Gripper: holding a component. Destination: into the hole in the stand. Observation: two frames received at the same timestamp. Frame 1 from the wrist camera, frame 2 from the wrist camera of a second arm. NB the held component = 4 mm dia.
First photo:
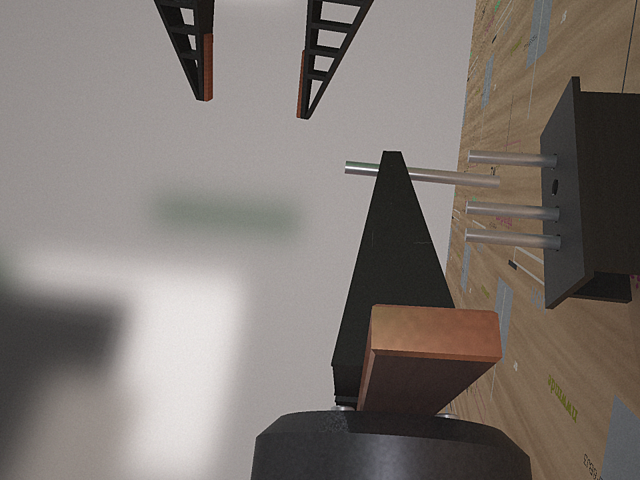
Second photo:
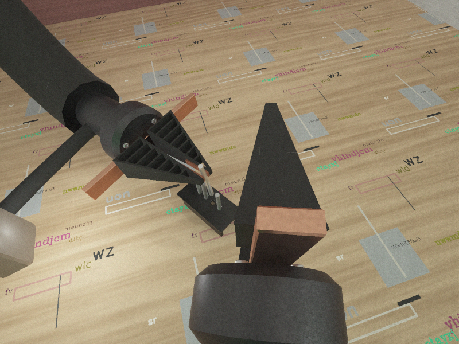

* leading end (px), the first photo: (497, 182)
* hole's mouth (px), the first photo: (555, 187)
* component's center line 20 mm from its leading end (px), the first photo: (430, 175)
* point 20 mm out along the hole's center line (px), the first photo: (484, 182)
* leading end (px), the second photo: (211, 193)
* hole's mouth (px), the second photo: (212, 202)
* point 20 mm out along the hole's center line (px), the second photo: (210, 191)
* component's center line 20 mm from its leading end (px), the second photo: (207, 183)
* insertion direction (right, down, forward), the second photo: [0.05, 0.57, 0.82]
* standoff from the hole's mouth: 16.0 mm
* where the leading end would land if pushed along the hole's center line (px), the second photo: (213, 202)
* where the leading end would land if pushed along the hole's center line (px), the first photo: (554, 186)

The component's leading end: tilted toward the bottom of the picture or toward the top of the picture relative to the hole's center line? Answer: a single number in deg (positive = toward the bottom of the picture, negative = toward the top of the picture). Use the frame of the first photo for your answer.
2

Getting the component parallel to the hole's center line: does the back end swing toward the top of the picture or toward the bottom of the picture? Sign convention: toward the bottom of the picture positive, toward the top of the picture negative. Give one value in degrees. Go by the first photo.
2

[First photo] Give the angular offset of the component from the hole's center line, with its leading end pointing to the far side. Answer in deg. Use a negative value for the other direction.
5

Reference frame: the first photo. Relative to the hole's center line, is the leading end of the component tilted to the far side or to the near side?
far side
